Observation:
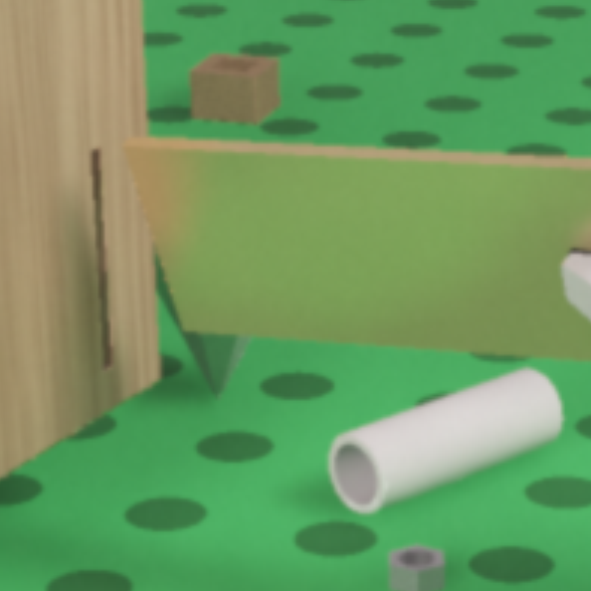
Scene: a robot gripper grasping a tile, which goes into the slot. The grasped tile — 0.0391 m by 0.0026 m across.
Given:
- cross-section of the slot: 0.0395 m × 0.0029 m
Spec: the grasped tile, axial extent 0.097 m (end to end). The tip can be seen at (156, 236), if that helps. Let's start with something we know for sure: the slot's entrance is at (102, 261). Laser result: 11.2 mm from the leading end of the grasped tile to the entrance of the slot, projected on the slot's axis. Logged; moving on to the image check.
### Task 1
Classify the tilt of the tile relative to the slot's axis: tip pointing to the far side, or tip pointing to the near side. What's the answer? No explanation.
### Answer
Near side
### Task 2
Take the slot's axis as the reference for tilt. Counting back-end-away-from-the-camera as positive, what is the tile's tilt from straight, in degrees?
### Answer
3 degrees
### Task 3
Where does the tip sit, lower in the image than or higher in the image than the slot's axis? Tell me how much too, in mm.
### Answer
Higher, 5.8 mm
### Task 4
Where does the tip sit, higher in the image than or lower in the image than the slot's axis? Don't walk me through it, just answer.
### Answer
Higher
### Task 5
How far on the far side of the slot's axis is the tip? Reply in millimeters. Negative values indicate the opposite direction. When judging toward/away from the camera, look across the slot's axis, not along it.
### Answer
-2.1
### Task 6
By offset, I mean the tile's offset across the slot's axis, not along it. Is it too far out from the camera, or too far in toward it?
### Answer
Too far in toward the camera, 2.1 mm.
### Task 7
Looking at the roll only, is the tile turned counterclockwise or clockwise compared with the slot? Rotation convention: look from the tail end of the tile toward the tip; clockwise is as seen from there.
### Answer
Counterclockwise
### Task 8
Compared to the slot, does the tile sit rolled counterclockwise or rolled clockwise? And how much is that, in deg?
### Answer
Counterclockwise, 20 degrees
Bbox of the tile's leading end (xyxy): [121, 136, 188, 330]
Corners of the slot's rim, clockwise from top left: (91, 152), (100, 147), (113, 365), (104, 370)
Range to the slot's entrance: 50.4 cm
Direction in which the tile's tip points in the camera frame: [-0.92, -0.13, 0.37]
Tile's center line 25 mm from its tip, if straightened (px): (282, 259)
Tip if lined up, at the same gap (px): (157, 271)
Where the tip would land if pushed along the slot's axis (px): (101, 226)
